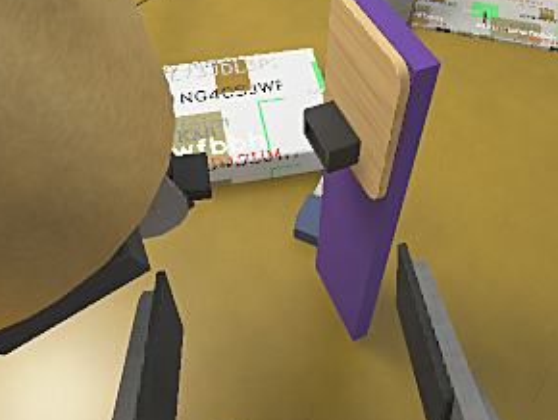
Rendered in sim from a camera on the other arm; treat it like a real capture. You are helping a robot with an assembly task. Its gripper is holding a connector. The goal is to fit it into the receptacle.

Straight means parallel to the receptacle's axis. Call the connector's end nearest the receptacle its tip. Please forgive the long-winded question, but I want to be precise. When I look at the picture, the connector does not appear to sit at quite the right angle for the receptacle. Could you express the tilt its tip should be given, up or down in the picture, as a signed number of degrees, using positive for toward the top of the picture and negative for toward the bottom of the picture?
+11.7°
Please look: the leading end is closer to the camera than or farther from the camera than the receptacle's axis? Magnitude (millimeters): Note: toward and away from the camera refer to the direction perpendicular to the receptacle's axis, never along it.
farther, 1 mm
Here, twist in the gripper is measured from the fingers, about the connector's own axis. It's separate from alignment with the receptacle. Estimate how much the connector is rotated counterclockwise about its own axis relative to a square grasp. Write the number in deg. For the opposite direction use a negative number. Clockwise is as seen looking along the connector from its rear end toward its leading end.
-0.3
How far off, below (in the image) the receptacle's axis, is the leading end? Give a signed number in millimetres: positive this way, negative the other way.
0
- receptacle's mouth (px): (315, 141)
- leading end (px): (209, 174)
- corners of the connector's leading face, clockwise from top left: (206, 151), (211, 187), (211, 199), (207, 162)
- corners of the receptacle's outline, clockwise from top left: (305, 119), (325, 151), (324, 164), (305, 132)
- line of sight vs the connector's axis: 89.1°
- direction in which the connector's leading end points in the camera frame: [0.98, -0.10, 0.16]
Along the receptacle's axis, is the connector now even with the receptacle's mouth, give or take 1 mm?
no
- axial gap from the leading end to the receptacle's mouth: 27 mm
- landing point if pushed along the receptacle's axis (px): (313, 140)
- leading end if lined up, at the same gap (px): (210, 175)
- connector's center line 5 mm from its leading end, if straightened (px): (189, 181)
